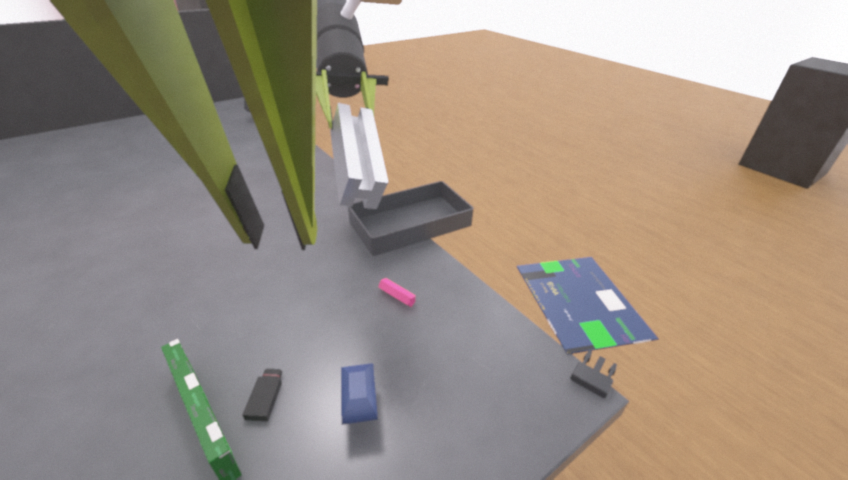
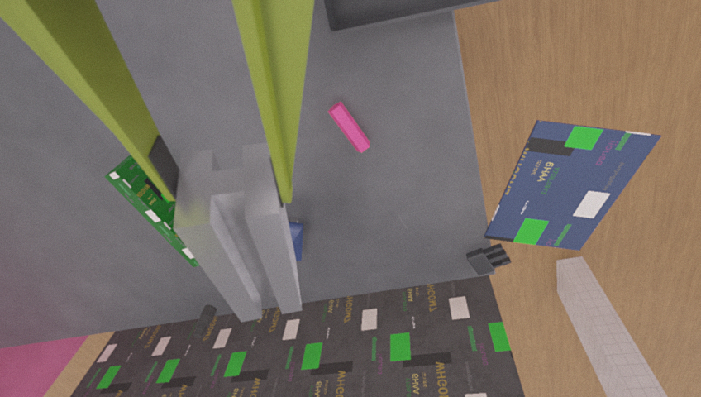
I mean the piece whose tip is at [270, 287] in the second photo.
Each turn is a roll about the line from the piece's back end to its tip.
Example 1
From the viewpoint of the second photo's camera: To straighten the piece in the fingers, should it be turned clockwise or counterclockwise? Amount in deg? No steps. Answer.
Clockwise, 12°

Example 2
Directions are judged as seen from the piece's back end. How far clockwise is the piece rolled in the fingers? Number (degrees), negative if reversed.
-12

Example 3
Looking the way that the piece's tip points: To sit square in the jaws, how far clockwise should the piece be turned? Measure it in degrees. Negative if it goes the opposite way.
12
